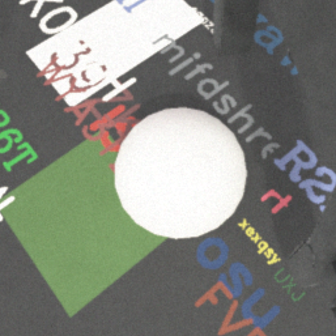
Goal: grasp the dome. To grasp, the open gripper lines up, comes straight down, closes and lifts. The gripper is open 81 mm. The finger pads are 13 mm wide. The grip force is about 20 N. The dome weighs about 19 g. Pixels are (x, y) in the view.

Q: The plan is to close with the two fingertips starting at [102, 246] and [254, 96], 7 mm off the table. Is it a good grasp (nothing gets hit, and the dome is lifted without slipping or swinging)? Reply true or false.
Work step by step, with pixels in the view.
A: Way in: clear.
The fingers overlap it by 18 mm from their tips.
Width at the pads: 47 mm
Once gripped, the pads press on it about 15° from head-on.
Weight: about 19 g
Center of mass: [180, 163], 1 mm horizontally from the middle of where it's gripped
The pads can hold that.
Answer: true
